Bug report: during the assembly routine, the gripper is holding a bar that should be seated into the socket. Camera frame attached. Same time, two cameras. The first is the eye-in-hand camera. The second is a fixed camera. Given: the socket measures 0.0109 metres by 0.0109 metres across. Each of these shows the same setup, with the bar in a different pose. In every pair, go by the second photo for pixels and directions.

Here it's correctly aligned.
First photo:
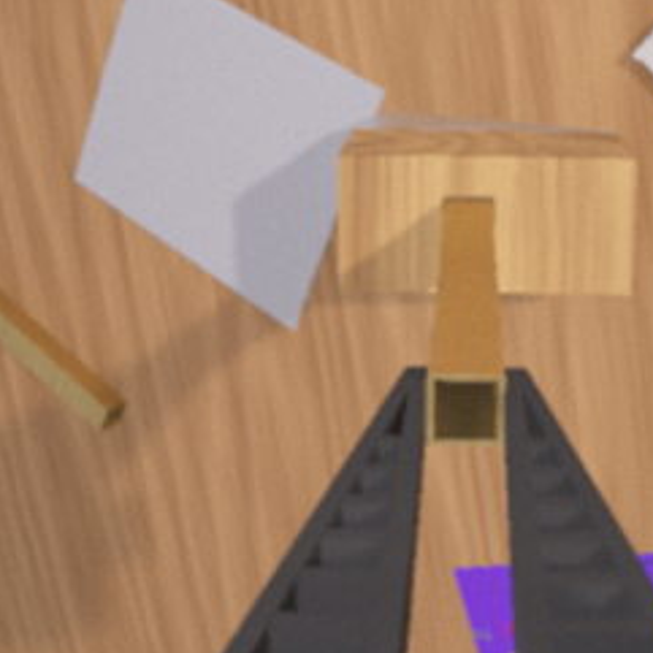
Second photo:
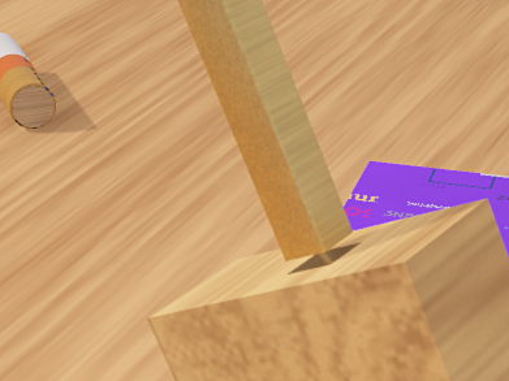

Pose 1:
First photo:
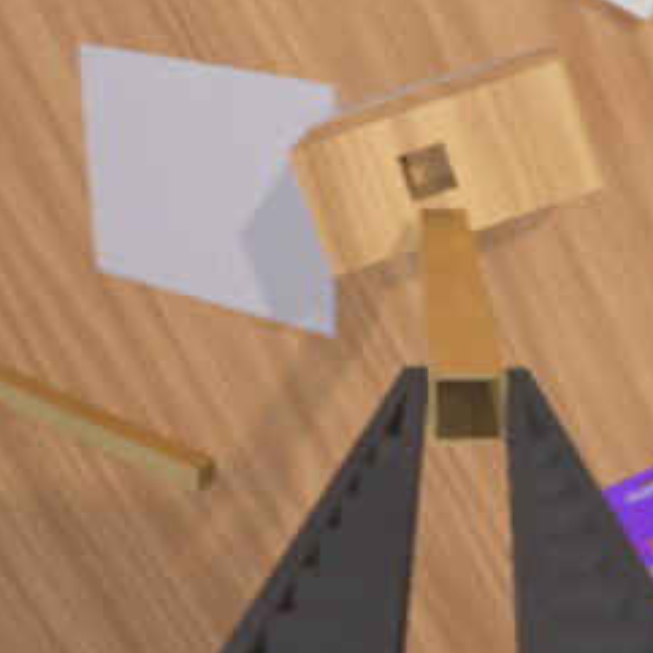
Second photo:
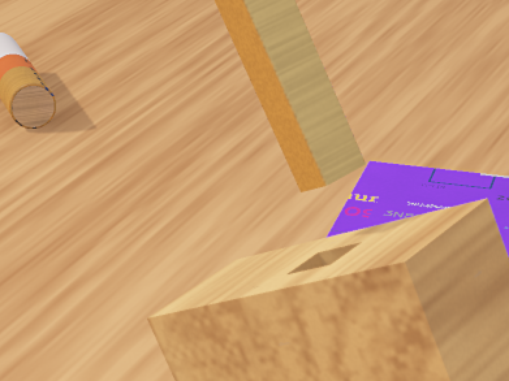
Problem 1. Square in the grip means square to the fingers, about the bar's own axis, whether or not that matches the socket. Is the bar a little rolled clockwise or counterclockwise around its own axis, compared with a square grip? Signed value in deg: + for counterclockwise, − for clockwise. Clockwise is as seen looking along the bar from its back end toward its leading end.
1

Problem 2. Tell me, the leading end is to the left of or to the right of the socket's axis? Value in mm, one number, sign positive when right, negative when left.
7.0

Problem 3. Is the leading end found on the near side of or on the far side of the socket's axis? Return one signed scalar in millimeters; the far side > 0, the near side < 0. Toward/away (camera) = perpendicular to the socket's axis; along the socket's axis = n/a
8.5

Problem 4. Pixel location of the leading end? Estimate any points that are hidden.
(333, 178)

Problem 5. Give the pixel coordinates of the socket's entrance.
(324, 258)

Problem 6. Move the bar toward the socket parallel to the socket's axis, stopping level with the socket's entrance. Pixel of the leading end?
(355, 236)

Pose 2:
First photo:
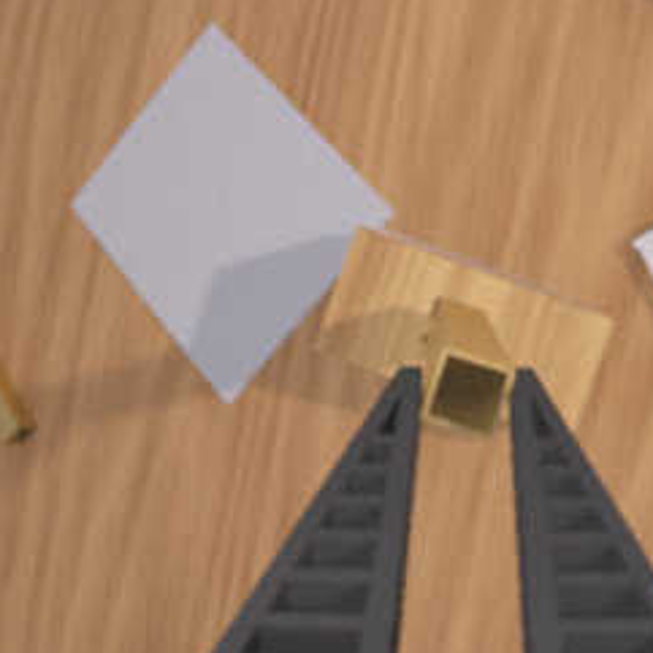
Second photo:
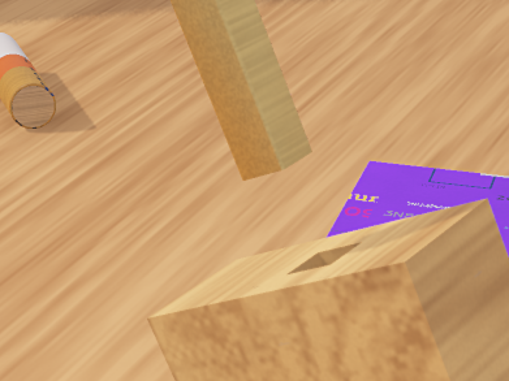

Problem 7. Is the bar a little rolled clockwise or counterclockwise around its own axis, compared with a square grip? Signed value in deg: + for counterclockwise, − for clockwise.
-18

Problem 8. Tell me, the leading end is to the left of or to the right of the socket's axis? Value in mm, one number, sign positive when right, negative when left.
-1.5

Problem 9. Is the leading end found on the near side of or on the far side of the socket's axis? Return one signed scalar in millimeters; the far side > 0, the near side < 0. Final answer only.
-1.5

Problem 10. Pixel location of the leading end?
(277, 166)

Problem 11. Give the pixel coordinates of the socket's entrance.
(324, 258)

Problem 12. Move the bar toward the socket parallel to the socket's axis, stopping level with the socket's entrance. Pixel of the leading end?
(316, 263)
